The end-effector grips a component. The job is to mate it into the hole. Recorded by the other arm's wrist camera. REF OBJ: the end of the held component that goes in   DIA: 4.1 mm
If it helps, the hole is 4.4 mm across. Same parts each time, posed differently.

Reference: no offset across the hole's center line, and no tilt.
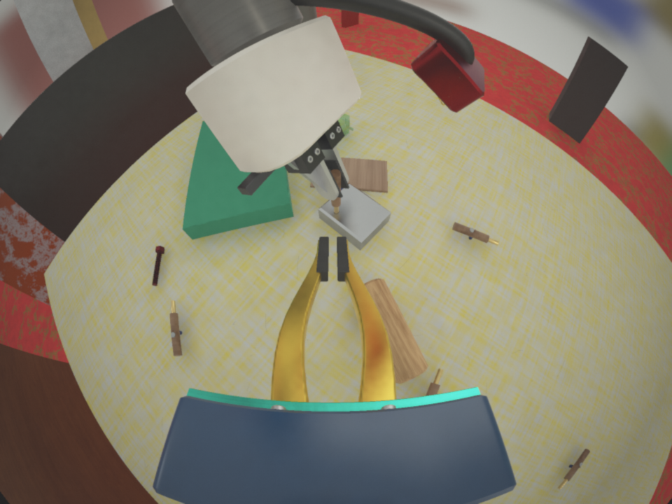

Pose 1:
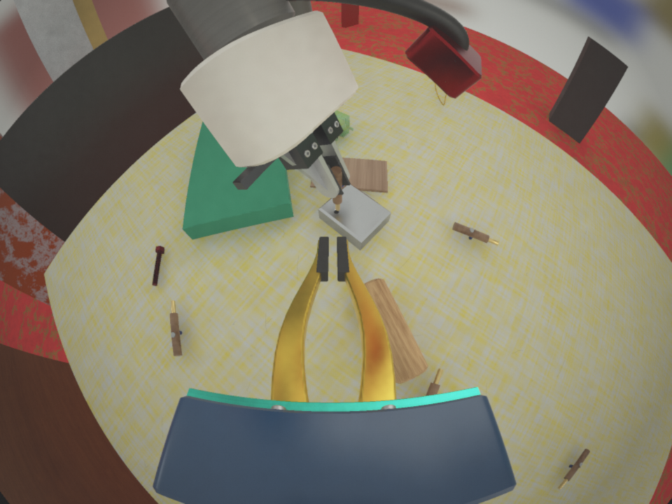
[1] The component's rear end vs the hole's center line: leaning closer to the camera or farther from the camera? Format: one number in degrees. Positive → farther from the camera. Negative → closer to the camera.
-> -1.9

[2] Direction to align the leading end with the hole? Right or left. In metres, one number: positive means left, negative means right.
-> 0.0014

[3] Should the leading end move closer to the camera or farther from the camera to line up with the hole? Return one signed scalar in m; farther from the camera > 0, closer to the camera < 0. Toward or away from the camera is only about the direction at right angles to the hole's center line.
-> 0.0008

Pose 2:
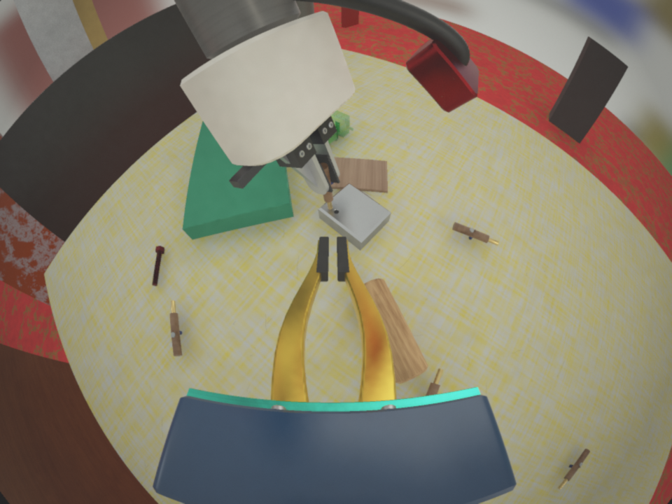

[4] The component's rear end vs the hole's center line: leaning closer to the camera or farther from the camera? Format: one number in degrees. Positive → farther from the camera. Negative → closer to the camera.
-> 3.6

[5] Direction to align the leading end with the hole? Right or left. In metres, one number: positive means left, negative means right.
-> -0.0050

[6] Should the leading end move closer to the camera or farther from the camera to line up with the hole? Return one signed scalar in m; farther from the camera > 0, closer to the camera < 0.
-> -0.0032

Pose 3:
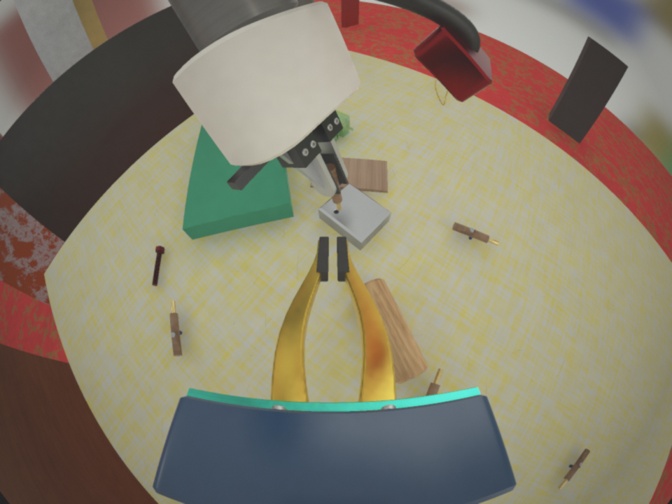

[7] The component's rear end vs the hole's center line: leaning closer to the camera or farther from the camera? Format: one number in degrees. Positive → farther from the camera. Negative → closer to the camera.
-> 0.3

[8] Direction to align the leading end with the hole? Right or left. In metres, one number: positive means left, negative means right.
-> 0.0028

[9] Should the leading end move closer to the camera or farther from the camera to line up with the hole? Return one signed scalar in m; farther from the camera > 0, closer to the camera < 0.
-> 0.0044

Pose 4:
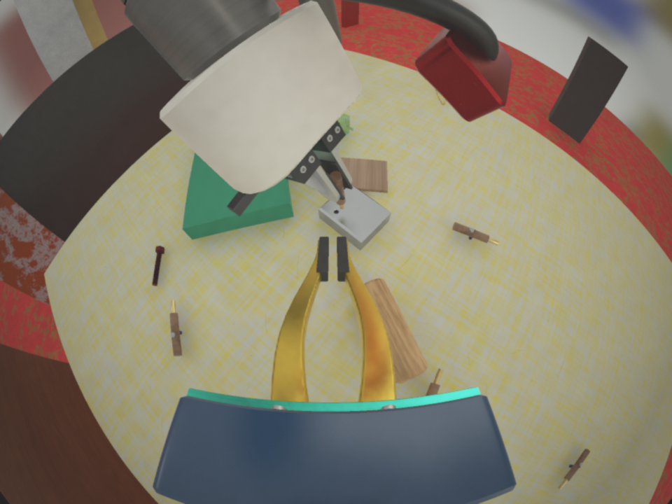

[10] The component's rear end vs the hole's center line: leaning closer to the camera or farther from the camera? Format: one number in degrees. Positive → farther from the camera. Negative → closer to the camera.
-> -10.0

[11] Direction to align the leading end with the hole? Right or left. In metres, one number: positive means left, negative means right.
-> 0.0049

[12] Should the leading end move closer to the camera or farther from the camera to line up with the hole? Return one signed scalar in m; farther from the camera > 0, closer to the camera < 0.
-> 0.0024

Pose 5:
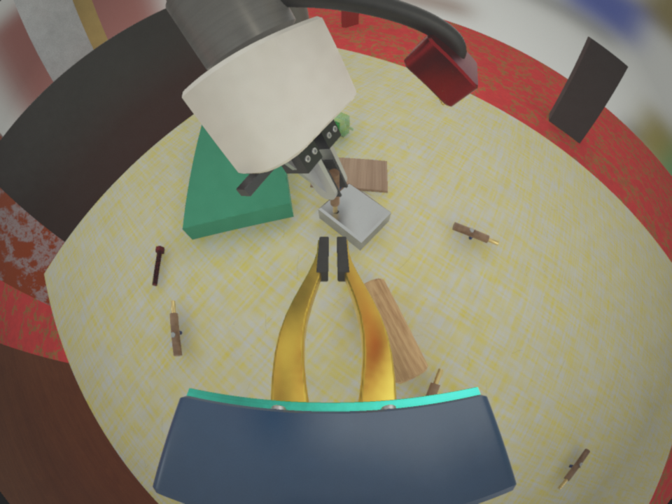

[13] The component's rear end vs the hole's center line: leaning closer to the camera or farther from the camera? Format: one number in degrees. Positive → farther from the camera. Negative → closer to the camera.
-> 0.0

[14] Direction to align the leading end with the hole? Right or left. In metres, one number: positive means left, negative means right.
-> -0.0009

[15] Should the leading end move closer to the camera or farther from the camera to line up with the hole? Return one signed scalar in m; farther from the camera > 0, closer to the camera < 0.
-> -0.0005

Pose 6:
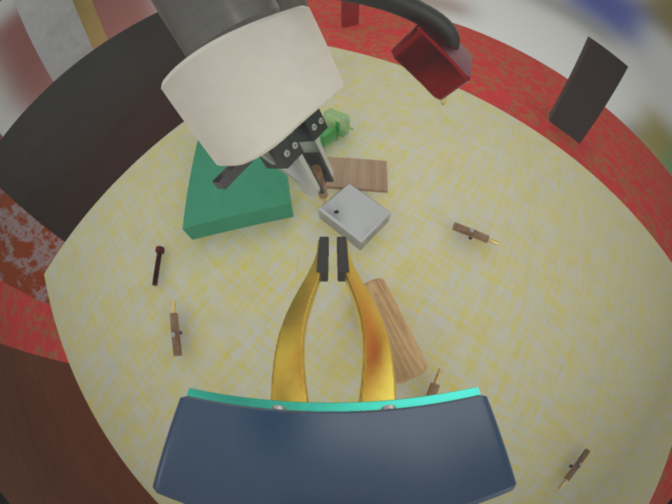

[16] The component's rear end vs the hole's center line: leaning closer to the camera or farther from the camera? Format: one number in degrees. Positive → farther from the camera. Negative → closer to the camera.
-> -8.8

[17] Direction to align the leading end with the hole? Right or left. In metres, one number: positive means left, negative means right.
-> -0.0086

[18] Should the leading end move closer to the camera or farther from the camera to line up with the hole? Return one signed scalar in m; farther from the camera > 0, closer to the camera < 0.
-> -0.0050

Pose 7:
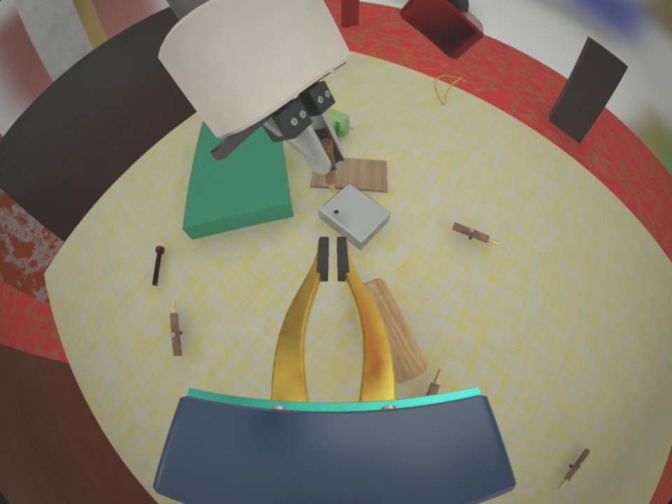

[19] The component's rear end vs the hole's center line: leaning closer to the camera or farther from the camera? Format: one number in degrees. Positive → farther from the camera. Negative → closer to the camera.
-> 1.5

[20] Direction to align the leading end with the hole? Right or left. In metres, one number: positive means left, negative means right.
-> -0.0025

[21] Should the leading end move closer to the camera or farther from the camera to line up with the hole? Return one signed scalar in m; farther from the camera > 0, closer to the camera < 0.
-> 0.0003
